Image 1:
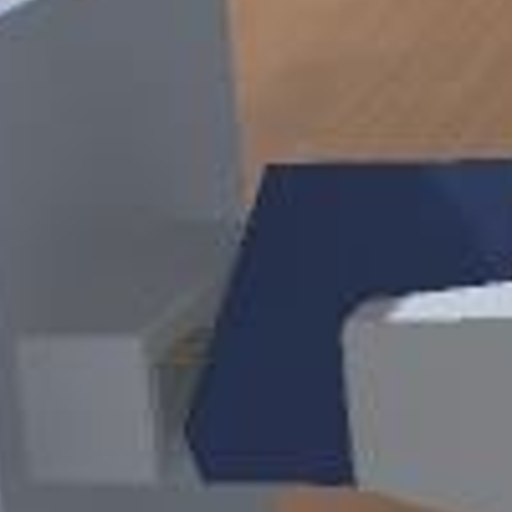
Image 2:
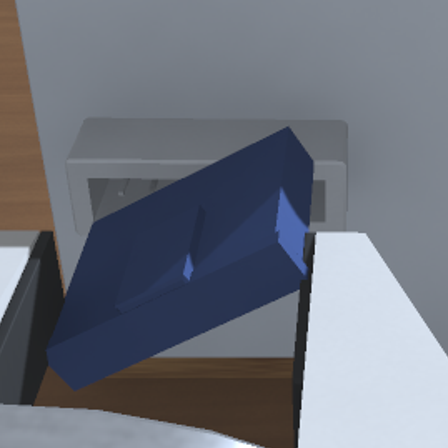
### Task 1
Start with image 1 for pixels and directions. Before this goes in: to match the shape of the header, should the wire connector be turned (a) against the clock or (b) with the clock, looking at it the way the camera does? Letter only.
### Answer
b
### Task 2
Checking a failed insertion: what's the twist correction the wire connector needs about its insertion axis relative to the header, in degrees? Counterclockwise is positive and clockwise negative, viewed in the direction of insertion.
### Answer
-30°
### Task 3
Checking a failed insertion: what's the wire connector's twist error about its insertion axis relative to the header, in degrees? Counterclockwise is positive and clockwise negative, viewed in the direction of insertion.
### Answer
30°
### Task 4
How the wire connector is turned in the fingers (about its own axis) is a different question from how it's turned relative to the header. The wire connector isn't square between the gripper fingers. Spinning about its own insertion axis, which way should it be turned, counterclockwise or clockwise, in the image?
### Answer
clockwise
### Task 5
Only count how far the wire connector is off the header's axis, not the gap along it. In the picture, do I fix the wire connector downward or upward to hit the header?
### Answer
Fix it downward in the picture.
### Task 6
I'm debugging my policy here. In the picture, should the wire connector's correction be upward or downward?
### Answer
Downward
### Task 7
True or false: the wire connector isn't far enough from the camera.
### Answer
True
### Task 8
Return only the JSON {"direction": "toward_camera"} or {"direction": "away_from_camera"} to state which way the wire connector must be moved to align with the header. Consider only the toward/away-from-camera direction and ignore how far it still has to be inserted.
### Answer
{"direction": "away_from_camera"}
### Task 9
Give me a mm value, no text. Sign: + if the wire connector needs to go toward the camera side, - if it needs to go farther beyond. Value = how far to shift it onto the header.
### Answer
-1.2
